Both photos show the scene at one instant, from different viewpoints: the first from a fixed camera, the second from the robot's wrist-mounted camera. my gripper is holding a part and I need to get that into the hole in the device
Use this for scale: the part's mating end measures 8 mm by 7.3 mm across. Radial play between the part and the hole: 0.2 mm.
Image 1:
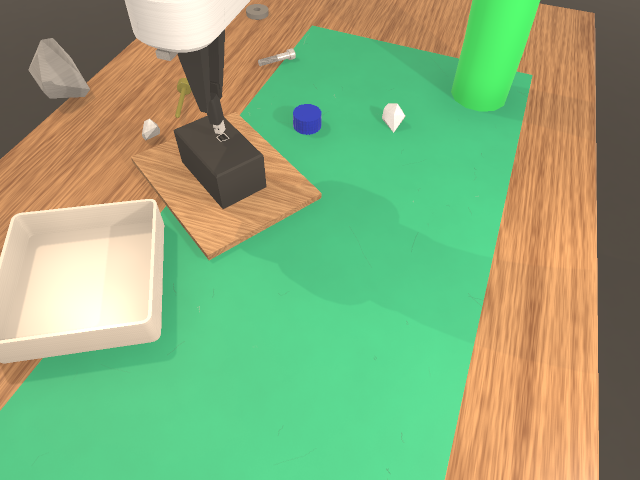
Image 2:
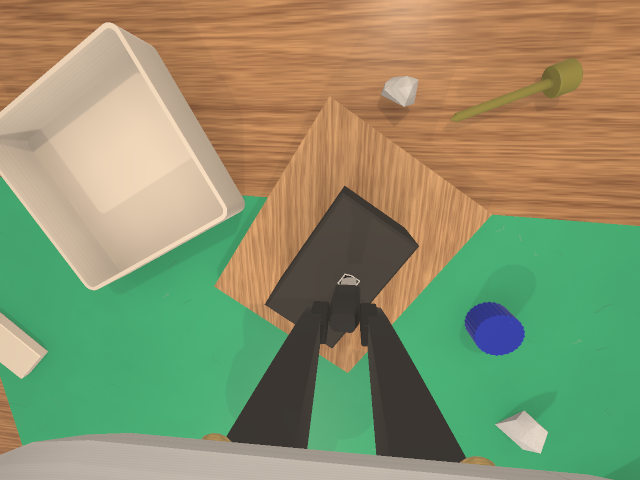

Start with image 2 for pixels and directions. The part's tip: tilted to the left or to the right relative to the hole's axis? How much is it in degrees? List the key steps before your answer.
Tip at (349, 284)
30 mm back along its center line: (344, 313)
If it were straight, that would be at (348, 316)
The difference has a component of 4.0 px to the left
At about 2.47 px/mm, that's 4.0 / 2.47 = 1.6 mm
Its tail end leans asin(1.6 / 30) = 3° that way, so its tip points to the right
So: Right, 3°
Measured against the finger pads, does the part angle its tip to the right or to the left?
Right
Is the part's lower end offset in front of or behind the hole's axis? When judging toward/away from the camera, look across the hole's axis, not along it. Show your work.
Image 2: tip at (349, 284), hole at (348, 283)
Image 1: tip at (219, 131), hole at (222, 137)
Let g be the gap along the axis, d the offset away from image 2's camera, and s the offset to the right in image 2
s ≈ 0.5 mm
In image 2 it looks 0.8 mm out along the axis: 0.42 g + 0.91 d = 0.8
In image 1 it looks 5.8 mm out along the axis: 0.77 g - 0.33 d + 0.54 s = 5.8
Solving: g = 6.3 mm, d = -2.0 mm
So: In front
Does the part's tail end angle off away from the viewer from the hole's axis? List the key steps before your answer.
If it were straight, the part would be seen about 25° from end-on
It's seen about 23° from end-on
Its tail end leans 25 - 23 = 2° toward the viewer, so its tip points away from the viewer
So: No
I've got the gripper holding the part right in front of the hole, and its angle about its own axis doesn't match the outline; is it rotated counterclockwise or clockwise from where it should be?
It's rotated 34° counterclockwise from where it should be.
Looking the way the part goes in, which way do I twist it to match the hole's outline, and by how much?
Clockwise, 34°
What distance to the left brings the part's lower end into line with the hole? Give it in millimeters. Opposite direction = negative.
0.5
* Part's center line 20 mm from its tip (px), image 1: (215, 113)
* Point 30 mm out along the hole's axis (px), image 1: (217, 110)
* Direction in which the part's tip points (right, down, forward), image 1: [0.03, 0.59, 0.81]
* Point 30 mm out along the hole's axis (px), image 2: (347, 312)
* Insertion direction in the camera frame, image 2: [0.11, -0.27, 0.96]
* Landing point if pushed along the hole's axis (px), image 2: (349, 279)
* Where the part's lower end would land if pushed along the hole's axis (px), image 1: (220, 136)
